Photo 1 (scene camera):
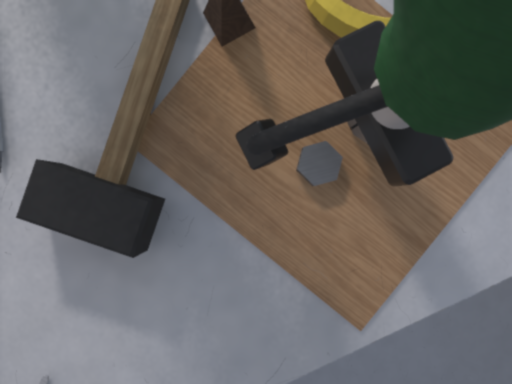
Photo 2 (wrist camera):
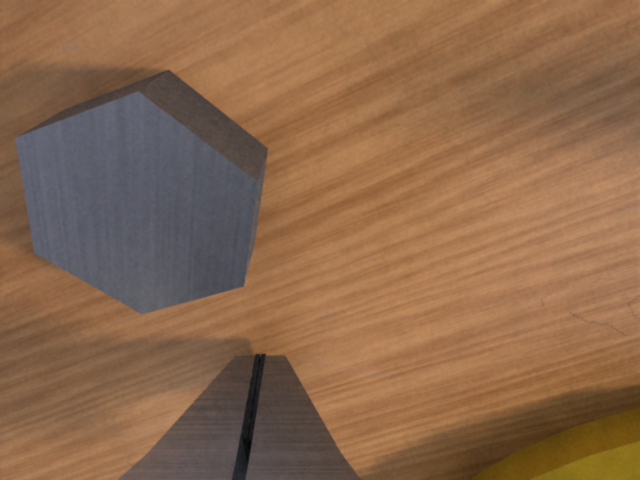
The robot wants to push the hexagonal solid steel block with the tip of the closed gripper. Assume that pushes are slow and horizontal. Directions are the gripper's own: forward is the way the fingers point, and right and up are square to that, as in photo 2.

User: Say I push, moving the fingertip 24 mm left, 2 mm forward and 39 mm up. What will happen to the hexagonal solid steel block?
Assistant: It slides, and turns clockwise by about 25° (seen from above).
